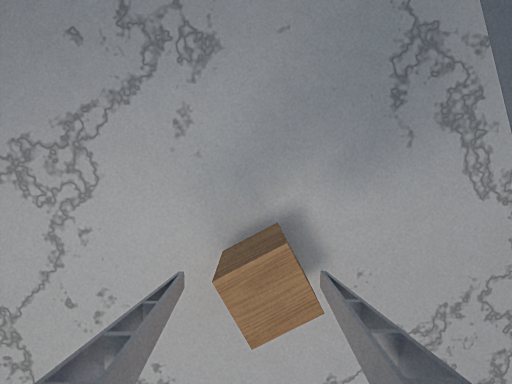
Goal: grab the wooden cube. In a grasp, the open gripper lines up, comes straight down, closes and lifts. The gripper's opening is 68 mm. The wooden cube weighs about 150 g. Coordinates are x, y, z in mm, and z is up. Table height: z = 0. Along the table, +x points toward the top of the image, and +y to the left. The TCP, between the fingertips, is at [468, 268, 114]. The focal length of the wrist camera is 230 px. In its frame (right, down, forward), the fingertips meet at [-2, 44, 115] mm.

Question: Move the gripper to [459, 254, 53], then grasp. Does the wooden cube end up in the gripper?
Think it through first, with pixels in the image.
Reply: Open fingertips: [227, 251] and [315, 251]
Their height above the table: 53 mm
Way in: clear.
The fingers overlap it by 10 mm from their tips.
They meet a corner or a slope.
That's too steep for friction to hold.
Answer: No

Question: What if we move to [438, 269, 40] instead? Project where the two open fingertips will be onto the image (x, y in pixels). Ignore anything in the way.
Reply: [211, 269] and [292, 268]

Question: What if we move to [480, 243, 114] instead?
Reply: [235, 254] and [372, 254]

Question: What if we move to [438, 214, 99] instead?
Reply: [287, 313] and [402, 312]

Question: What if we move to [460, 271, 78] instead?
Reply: [197, 263] and [300, 263]

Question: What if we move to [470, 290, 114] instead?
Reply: [139, 275] and [276, 274]

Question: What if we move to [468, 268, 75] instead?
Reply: [201, 250] and [302, 250]

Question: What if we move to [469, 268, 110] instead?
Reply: [186, 271] and [317, 271]

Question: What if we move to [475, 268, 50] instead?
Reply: [208, 229] and [296, 229]
